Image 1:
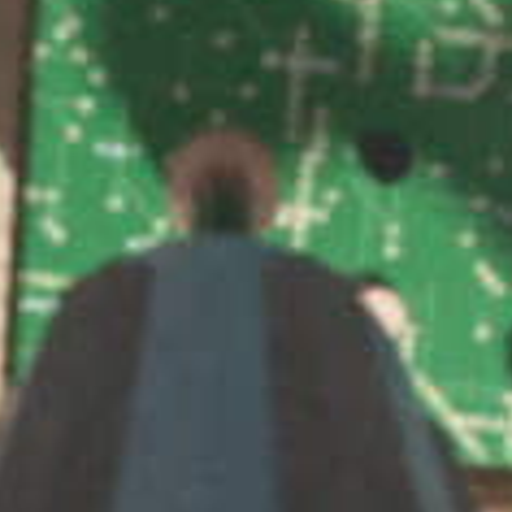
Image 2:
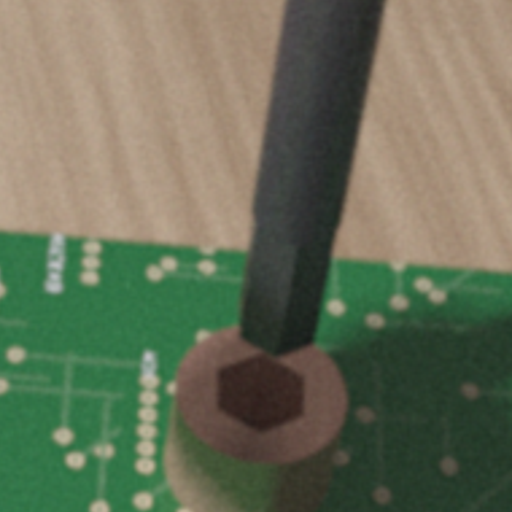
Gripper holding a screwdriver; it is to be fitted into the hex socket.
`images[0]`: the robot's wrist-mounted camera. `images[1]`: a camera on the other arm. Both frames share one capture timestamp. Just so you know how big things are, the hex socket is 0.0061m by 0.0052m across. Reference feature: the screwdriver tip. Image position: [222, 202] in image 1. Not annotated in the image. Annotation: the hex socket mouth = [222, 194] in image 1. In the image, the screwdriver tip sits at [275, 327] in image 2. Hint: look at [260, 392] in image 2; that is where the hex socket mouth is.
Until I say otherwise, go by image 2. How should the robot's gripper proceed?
It's lined up and straight, so push it straight in.
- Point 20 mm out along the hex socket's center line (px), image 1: [221, 231]
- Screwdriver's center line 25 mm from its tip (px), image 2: [333, 12]
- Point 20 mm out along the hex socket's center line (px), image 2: [302, 161]
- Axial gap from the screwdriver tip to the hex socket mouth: 6.1 mm
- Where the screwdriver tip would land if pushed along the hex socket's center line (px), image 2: [263, 392]
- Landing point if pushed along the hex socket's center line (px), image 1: [223, 192]
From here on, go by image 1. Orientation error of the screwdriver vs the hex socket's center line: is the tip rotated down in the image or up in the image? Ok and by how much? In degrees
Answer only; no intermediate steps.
0°
